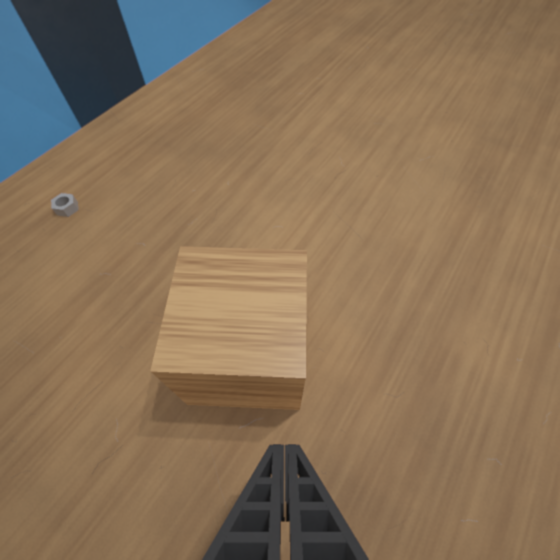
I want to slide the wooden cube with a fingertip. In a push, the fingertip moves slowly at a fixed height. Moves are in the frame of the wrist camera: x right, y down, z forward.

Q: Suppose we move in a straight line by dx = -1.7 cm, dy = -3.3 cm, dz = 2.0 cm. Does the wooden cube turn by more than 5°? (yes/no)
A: no
